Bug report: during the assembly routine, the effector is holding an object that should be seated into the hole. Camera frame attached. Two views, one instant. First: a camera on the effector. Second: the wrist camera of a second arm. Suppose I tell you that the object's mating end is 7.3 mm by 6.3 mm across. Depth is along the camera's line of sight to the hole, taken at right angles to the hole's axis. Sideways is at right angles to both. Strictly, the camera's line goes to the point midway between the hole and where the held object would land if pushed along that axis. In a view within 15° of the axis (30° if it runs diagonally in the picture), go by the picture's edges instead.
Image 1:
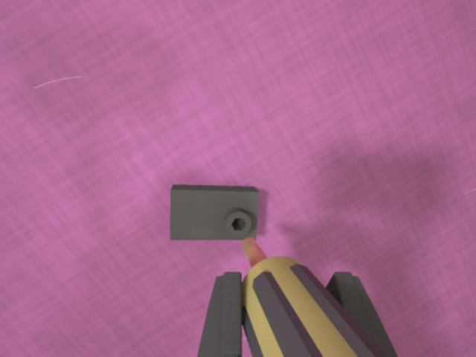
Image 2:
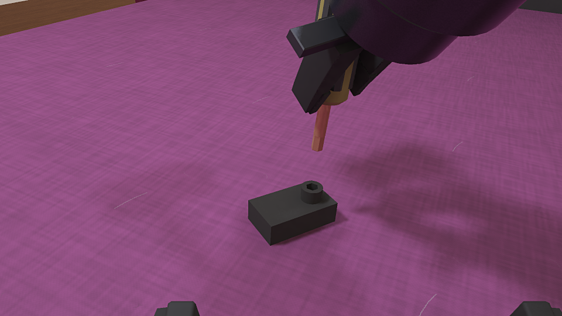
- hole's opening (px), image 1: (238, 224)
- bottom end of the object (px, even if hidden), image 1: (248, 244)
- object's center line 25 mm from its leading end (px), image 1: (265, 273)
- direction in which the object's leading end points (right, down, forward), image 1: [-0.21, -0.19, 0.96]
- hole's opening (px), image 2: (312, 186)
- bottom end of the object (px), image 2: (316, 149)
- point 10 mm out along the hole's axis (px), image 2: (313, 173)
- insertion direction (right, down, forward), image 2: [-0.05, 0.85, 0.52]
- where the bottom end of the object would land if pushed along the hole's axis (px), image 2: (312, 186)
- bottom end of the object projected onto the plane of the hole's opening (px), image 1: (239, 223)
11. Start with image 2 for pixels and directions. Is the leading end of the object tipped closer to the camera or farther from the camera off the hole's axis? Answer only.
closer
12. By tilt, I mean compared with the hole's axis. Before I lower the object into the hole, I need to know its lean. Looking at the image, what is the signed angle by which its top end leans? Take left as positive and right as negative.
-4°
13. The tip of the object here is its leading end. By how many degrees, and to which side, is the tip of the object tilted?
4° to the left
